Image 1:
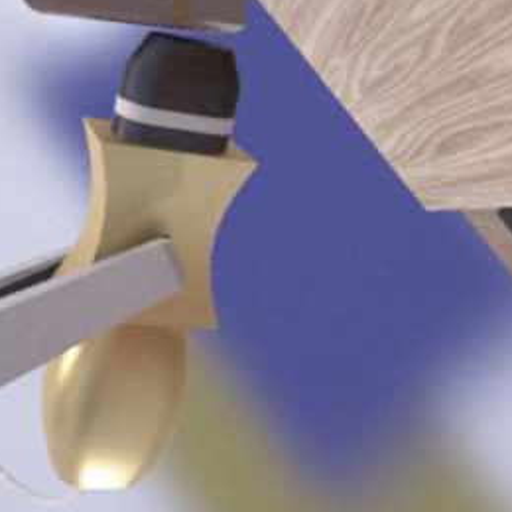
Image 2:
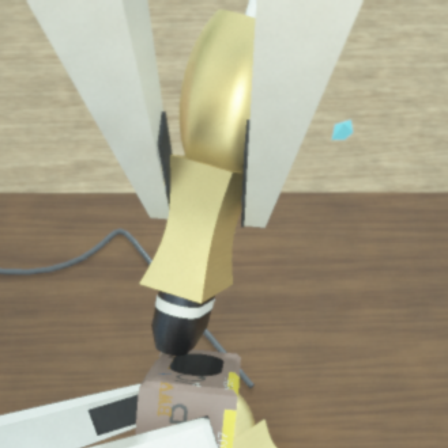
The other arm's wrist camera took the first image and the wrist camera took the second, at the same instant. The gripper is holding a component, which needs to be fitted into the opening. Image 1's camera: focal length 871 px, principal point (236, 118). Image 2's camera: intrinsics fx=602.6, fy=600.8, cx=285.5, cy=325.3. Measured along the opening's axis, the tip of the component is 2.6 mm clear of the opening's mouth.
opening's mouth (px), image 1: (144, 23)
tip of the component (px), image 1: (191, 40)
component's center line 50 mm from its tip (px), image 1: (140, 269)
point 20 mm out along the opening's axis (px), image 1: (134, 118)
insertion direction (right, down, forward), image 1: [0.11, -0.99, -0.06]
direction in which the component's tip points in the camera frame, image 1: [0.23, -0.96, -0.18]
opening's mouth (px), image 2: (197, 364)
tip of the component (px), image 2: (175, 346)
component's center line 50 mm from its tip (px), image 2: (211, 191)
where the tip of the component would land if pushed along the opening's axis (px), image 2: (175, 353)
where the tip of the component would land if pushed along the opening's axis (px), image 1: (193, 28)

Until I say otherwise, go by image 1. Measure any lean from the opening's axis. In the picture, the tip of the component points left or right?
right

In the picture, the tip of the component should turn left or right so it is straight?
left

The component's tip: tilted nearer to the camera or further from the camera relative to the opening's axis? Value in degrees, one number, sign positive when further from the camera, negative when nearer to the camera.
-8

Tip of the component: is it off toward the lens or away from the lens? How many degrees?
Toward the lens, 8°

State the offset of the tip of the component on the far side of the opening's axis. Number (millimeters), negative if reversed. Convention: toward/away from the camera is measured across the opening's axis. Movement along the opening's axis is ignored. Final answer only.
-7

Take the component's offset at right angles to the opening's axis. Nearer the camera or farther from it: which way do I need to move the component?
Farther from it.

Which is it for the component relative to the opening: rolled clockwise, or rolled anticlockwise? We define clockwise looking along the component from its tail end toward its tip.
clockwise

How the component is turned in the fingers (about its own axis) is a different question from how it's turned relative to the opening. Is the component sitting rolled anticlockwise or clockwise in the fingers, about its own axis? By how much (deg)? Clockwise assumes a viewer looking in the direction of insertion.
clockwise, 14°

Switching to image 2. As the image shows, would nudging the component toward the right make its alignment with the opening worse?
No
